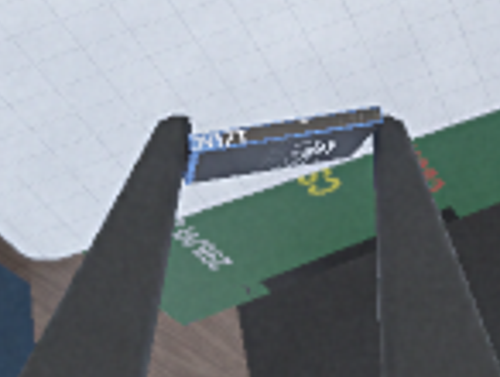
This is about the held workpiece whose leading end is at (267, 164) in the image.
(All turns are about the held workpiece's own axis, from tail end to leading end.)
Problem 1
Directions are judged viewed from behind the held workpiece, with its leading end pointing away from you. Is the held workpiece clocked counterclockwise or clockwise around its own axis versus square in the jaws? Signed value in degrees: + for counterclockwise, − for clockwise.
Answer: 10

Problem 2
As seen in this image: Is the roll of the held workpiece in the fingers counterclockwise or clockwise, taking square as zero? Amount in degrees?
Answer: 10° counterclockwise
